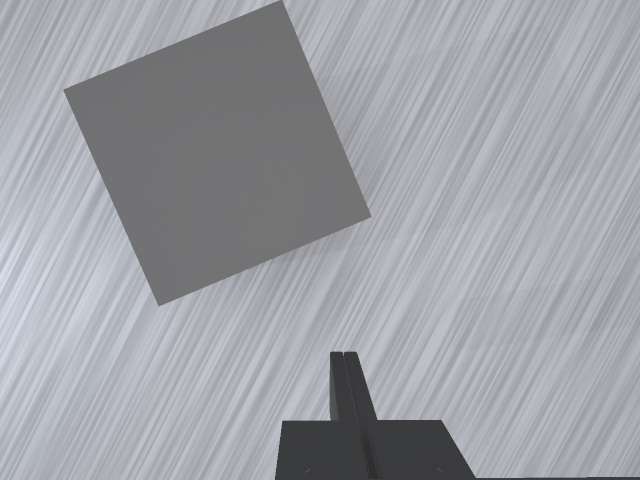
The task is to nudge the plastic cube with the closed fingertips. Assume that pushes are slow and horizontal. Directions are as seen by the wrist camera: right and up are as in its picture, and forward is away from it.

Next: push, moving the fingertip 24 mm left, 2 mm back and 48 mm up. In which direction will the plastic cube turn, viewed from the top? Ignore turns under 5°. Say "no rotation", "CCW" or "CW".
no rotation

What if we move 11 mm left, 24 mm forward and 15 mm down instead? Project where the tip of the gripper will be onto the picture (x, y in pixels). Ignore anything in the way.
(307, 396)
